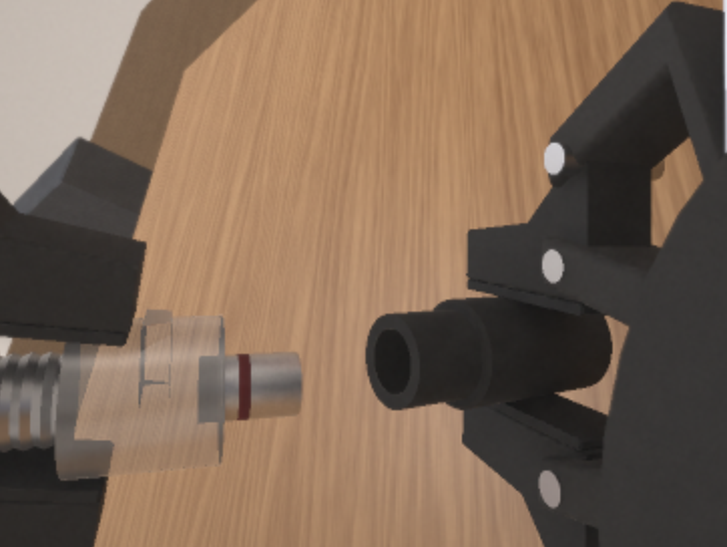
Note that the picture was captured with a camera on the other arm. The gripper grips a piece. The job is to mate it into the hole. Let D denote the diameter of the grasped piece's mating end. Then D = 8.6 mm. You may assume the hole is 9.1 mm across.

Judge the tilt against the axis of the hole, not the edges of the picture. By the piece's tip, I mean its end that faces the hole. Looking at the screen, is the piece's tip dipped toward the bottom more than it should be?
Yes

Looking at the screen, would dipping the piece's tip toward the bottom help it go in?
No

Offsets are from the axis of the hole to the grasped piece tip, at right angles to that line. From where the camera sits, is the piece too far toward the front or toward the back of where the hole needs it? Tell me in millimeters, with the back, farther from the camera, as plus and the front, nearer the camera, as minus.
+7.3 mm

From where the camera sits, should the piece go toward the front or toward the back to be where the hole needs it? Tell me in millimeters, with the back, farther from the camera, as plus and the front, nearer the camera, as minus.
-7.3 mm

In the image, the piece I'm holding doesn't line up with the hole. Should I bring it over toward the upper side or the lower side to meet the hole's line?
upper

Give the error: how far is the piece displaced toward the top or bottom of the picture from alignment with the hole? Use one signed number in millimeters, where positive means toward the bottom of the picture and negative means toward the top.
+1.3 mm

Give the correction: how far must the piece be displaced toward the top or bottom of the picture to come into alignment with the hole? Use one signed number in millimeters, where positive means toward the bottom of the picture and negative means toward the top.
-1.3 mm

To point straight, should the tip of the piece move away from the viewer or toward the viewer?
away
